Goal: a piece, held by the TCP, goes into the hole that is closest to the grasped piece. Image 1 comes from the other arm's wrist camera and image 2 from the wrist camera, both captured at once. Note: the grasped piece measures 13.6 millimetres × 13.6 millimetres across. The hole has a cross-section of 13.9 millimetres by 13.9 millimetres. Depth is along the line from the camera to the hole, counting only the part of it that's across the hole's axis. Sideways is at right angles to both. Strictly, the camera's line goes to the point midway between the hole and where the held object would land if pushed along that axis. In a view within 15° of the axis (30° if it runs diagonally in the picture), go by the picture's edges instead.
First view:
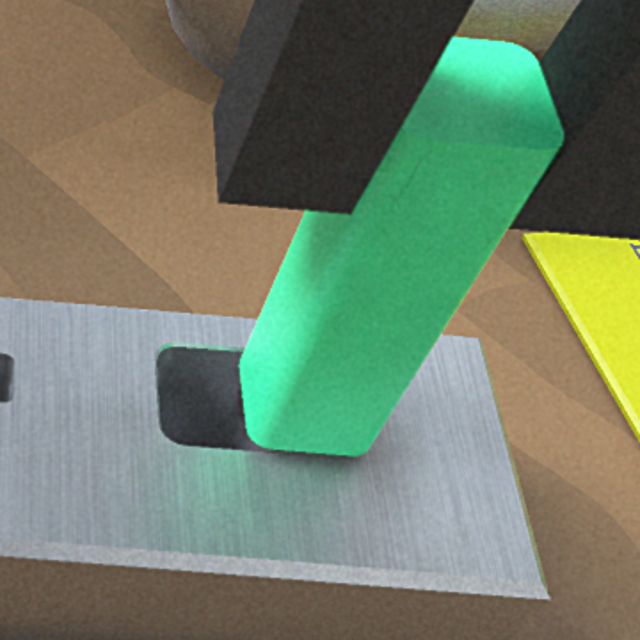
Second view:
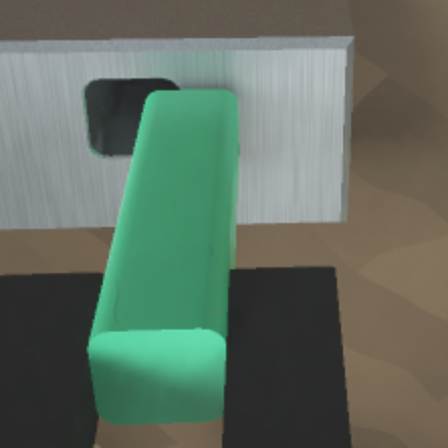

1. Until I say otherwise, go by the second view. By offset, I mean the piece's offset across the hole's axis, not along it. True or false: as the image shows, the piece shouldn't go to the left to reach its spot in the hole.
False
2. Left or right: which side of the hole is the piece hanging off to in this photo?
right
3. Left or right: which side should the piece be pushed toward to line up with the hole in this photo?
left
